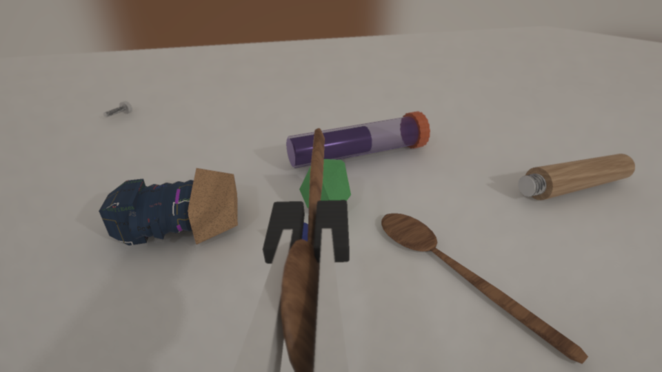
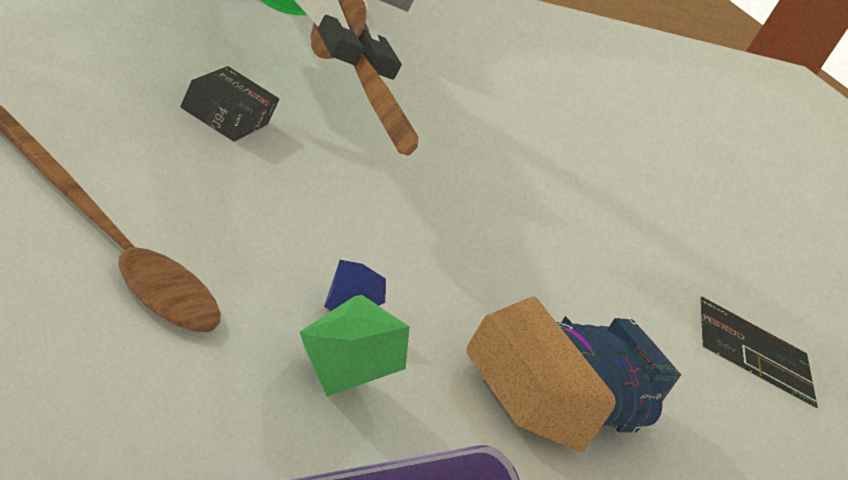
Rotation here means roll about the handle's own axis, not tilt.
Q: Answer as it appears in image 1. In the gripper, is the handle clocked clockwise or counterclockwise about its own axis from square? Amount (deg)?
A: Counterclockwise, 20°
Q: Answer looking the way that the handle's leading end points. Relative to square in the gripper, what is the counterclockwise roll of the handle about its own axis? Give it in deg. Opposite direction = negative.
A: 20
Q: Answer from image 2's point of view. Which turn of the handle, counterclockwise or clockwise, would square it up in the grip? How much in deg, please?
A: Counterclockwise, 20°
